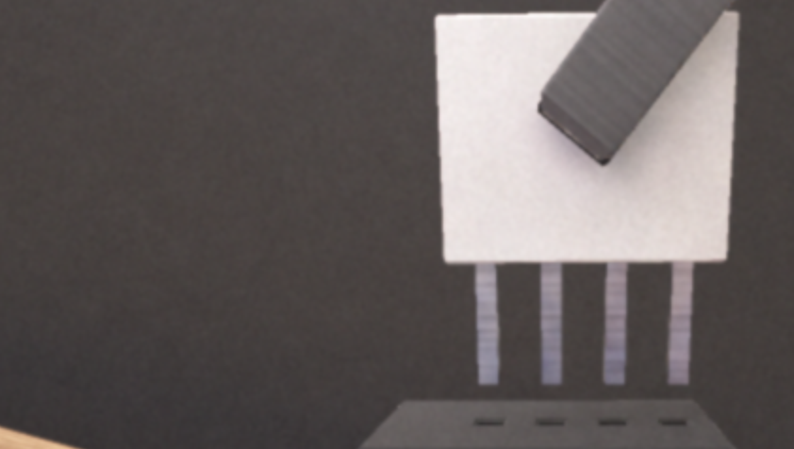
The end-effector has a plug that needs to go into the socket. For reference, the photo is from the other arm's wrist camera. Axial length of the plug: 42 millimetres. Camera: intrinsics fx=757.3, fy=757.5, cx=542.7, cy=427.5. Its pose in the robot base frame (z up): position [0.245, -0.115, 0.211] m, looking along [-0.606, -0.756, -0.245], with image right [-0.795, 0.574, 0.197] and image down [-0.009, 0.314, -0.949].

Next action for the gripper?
It's lined up and straight, so guide it straight in.
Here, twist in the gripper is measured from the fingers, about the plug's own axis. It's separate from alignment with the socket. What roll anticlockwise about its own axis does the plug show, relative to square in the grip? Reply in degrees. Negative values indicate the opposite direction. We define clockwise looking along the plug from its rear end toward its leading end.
0
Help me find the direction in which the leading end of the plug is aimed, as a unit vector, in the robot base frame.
[-0.16, 0.12, -0.98]
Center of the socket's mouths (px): [582, 421]
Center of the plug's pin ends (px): [582, 382]
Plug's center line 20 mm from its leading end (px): [583, 220]
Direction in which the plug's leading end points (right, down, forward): [0.01, 0.97, 0.24]
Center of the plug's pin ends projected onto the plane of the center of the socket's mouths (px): [582, 421]
